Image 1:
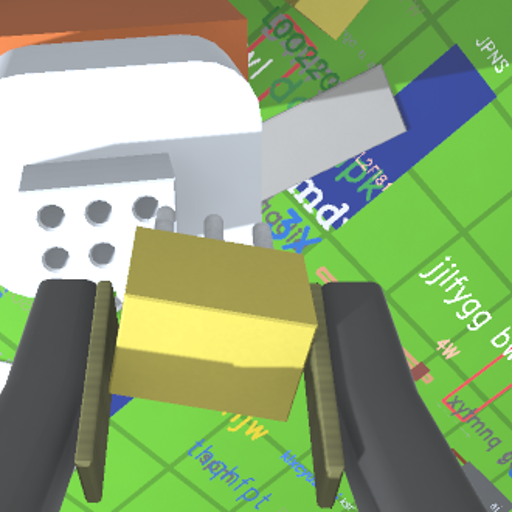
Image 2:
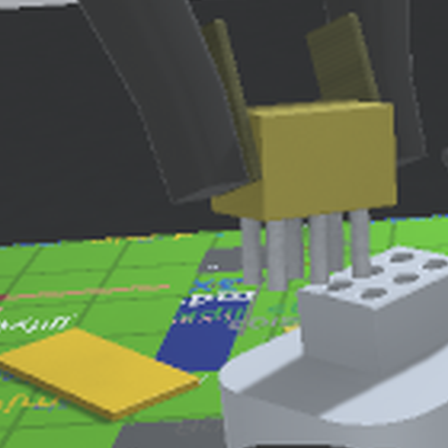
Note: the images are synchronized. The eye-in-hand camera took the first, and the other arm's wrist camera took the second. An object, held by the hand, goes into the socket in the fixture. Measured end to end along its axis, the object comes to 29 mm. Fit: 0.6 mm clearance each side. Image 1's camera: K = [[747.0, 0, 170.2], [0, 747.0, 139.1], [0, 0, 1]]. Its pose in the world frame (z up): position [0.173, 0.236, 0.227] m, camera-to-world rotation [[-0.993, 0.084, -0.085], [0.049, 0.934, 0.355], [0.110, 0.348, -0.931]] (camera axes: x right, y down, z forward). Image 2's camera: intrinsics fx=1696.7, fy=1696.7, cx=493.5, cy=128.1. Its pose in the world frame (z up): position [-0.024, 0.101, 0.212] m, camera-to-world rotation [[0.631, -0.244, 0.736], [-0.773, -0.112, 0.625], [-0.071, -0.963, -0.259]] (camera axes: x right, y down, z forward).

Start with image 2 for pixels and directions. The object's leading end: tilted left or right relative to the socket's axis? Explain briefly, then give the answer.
Leading end at [307, 280]
20 mm back along its center line: [302, 160]
If it were straight, that would be at [295, 164]
The difference has a component of 7.6 px right
At about 6.17 px/mm, that's 7.6 / 6.17 = 1.2 mm
Its back end leans asin(1.2 / 20) = 3° that way, so its leading end points left
Answer: left
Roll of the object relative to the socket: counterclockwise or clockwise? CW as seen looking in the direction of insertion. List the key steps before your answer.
Across its leading end, its midline runs from [259, 287] to [353, 273]
Matched to the socket, that would run from [266, 289] to [346, 271]
So it's rolled about 12° clockwise
Answer: clockwise
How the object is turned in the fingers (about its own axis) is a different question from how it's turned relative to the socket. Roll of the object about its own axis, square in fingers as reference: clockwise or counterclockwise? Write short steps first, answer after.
Across its leading end, its midline runs from [259, 287] to [353, 273]
Square in the fingers, that would run from [265, 288] to [347, 272]
So it's rolled about 11° clockwise
Answer: clockwise
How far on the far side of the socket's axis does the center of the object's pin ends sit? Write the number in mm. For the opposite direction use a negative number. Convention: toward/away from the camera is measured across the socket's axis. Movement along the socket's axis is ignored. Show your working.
Image 2: leading end at [307, 280], socket at [386, 274]
Image 1: leading end at [209, 242], socket at [102, 234]
Let g be the gap along the axis, d the offset away from image 2's camera, and s the offset to the right in image 2
s ≈ -13.3 mm
In image 2 it looks 0.4 mm out along the axis: 0.94 g + 0.34 d + 0.01 s = 0.4
In image 1 it looks 17.7 mm across the axis (right is positive): -0.67 d - 0.74 s = 17.7
Solving: g = 4.8 mm, d = -11.7 mm
Answer: -11.7
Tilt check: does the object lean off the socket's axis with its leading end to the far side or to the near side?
near side
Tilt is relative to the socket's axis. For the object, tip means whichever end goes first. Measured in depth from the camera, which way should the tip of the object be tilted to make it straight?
Away from the camera
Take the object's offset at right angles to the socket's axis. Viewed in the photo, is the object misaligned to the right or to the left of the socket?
Left
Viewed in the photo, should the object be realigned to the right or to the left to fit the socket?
Right
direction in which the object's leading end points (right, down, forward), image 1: [0.05, -0.43, 0.90]
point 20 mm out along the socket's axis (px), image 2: [376, 164]
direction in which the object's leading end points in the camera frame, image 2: [0.03, 1.00, 0.09]
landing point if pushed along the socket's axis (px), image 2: [310, 306]
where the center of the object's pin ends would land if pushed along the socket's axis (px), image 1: [204, 229]
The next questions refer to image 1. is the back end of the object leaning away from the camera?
yes
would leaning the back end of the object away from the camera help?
no
